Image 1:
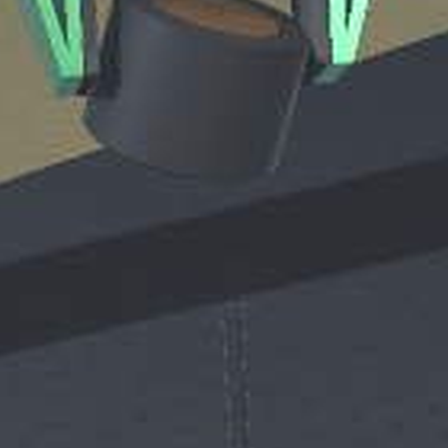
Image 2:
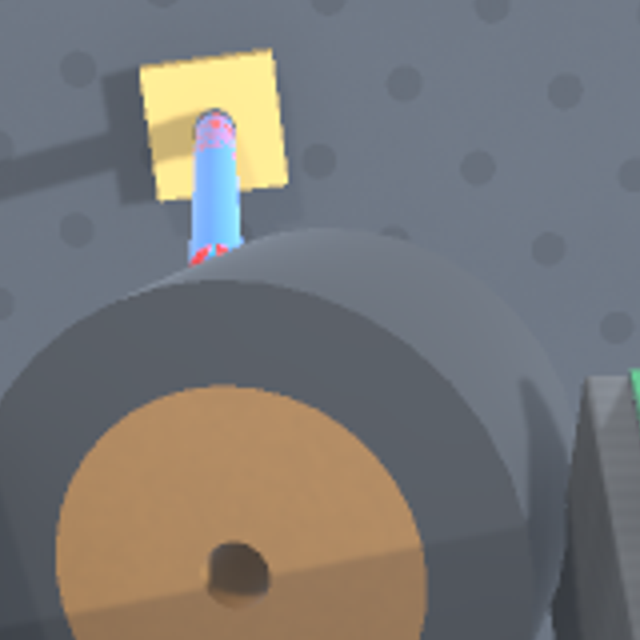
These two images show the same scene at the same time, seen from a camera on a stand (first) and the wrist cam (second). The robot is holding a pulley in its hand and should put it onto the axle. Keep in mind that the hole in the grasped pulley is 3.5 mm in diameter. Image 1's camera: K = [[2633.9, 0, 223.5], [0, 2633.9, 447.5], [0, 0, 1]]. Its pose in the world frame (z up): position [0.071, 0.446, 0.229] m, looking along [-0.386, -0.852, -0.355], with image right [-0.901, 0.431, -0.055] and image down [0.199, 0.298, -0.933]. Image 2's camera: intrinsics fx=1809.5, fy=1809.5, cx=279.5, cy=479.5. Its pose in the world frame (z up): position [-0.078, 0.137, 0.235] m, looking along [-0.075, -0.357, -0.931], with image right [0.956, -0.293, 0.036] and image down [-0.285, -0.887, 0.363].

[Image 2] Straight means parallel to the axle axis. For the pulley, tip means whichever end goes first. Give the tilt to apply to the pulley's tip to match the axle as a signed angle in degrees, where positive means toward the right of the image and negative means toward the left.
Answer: -17°
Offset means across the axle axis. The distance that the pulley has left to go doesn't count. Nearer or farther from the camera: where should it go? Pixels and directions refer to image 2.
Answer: farther
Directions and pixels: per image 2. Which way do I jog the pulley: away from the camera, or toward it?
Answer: away
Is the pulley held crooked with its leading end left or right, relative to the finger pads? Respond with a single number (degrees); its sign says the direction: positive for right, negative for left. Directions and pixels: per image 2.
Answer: 15
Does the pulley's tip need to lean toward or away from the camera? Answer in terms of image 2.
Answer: It needs to lean toward the camera.
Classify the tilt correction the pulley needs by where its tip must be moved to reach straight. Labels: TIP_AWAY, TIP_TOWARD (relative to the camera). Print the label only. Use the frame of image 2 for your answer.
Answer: TIP_TOWARD
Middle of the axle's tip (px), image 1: (232,303)
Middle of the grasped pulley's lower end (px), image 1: (177,146)
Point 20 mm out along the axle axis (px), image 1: (225,177)
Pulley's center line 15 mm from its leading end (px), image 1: (203,51)
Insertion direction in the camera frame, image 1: [0.05, 0.93, 0.35]
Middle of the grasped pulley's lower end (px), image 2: (337,471)
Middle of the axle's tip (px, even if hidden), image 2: (217,379)
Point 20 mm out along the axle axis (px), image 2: (218,476)
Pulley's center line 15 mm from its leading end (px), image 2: (269,541)
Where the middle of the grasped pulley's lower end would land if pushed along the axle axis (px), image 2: (314,345)
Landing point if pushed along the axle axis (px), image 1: (187,313)
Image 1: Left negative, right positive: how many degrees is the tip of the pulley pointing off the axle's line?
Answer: -18°
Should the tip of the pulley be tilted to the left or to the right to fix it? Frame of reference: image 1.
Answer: The tip should be tilted to the right.
